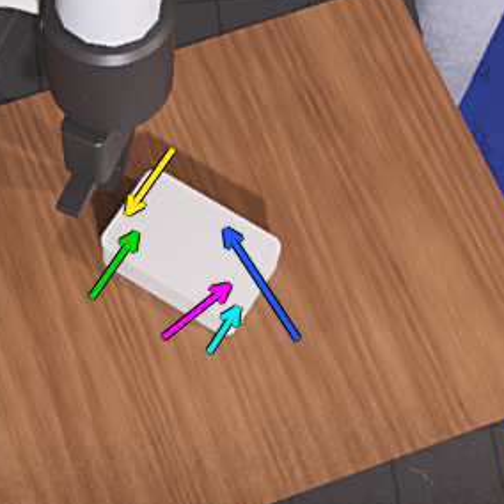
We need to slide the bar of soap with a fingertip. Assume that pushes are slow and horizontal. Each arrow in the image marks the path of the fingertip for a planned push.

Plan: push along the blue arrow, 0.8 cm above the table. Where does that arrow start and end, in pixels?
From (297, 338) to (226, 230)

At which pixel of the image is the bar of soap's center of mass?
(190, 251)

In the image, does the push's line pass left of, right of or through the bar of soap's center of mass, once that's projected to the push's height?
Right of it

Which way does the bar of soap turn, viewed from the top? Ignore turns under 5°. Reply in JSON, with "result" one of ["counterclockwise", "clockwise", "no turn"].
{"result": "counterclockwise"}
